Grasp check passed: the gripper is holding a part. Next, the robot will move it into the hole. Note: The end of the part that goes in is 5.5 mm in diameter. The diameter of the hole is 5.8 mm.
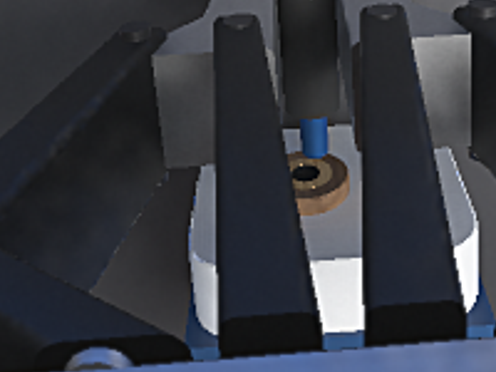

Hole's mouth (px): [305, 173]
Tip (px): [315, 153]
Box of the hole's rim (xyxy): [291, 165, 319, 181]
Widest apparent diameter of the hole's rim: 29 px
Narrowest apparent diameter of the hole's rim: 17 px
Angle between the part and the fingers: 89.4°
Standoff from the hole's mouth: 4.1 mm
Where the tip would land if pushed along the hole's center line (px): [316, 171]
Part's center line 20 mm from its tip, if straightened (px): [309, 63]
